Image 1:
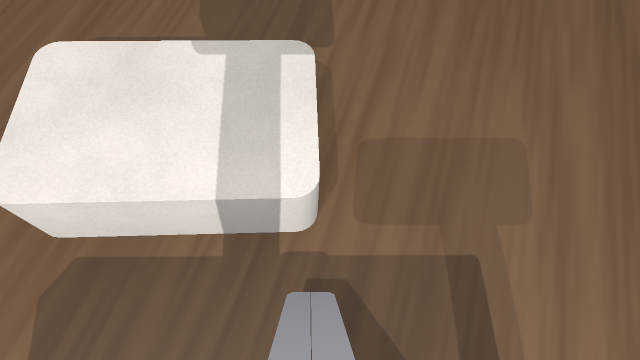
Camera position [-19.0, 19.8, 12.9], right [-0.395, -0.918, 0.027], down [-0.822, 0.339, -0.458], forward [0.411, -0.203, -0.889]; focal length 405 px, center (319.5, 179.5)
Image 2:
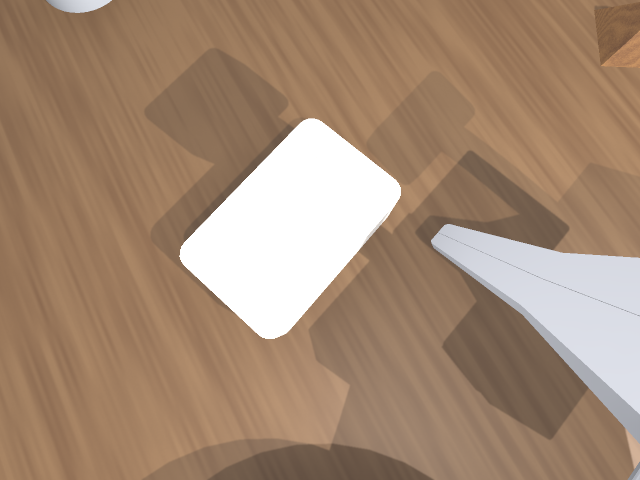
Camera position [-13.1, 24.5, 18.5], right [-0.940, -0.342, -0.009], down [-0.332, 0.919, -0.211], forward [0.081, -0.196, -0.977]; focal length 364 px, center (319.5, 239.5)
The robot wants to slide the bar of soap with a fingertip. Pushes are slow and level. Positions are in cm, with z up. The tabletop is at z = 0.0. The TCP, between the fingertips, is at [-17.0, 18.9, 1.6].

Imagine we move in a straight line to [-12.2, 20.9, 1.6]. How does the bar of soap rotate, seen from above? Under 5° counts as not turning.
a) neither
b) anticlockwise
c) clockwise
a

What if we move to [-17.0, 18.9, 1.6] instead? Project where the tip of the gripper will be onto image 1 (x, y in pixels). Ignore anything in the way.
[311, 298]

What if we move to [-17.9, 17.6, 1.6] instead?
[366, 309]

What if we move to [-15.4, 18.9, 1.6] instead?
[290, 247]

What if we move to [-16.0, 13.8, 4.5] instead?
[489, 152]

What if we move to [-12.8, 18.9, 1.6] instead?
[259, 172]

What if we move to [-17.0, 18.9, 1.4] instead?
[310, 297]

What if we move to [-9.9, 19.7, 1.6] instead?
[209, 112]
